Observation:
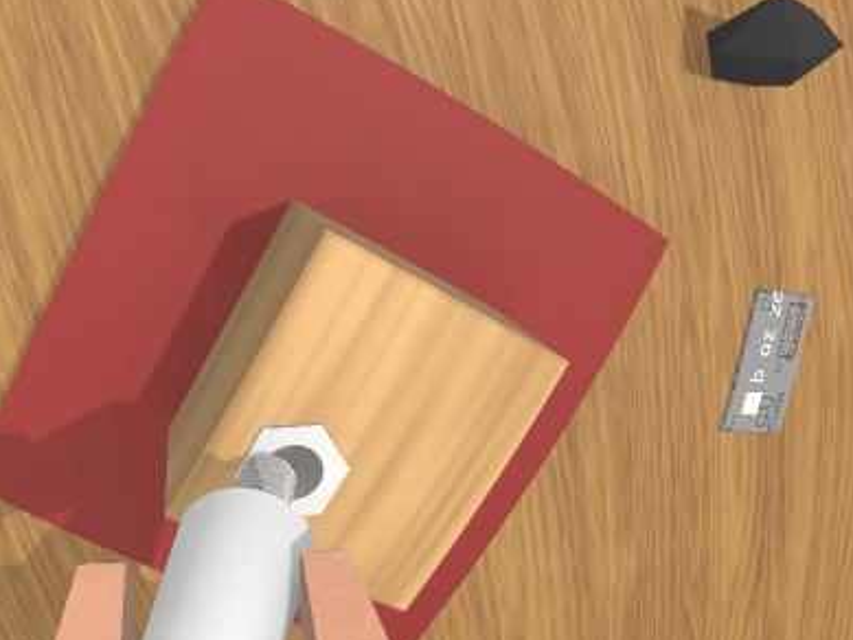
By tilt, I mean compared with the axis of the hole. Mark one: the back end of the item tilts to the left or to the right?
left
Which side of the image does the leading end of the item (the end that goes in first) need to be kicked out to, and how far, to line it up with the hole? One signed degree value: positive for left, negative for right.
16°
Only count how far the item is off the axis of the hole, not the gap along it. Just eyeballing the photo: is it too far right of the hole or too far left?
It's too far left.
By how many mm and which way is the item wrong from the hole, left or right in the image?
4.3 mm left
